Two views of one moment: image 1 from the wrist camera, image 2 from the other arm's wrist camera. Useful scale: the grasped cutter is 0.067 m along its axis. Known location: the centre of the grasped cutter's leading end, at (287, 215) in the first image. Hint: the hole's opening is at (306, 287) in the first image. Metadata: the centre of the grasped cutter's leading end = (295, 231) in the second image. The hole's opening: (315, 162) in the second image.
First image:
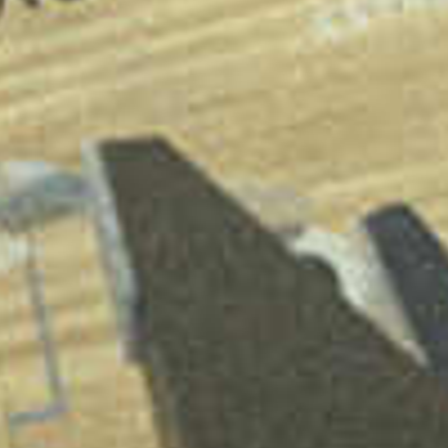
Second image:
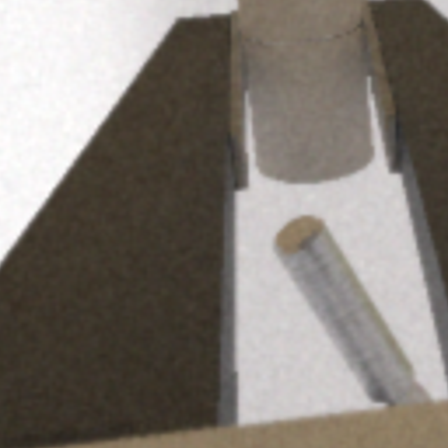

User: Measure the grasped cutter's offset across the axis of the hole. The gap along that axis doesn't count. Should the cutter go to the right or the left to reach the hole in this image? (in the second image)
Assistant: The right
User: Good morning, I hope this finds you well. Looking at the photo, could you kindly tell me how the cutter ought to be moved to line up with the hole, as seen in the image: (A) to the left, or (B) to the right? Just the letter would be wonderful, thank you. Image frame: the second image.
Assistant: B
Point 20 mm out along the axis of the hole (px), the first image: (272, 280)
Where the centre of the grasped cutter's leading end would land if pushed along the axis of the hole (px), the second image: (286, 144)
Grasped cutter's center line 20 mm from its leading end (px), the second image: (361, 336)
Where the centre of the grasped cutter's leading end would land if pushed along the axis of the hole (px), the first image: (307, 224)
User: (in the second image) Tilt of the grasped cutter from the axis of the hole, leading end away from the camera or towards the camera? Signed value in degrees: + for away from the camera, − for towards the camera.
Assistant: -8.3
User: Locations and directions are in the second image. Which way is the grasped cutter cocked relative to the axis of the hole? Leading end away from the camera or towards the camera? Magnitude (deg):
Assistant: 8.3 degrees towards
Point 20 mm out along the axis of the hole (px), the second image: (329, 305)
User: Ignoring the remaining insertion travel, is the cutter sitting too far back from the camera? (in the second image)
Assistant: Yes.
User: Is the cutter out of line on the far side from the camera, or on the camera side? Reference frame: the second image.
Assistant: On the far side from the camera, 7.2 mm.
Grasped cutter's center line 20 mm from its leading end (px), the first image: (181, 208)
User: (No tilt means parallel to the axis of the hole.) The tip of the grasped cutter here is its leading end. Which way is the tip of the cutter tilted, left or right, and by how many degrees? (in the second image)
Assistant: Left, 22.2 degrees
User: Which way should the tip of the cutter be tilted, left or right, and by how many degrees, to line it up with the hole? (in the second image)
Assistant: Right, 22.2 degrees
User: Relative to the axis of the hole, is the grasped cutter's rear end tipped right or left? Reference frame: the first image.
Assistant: Left
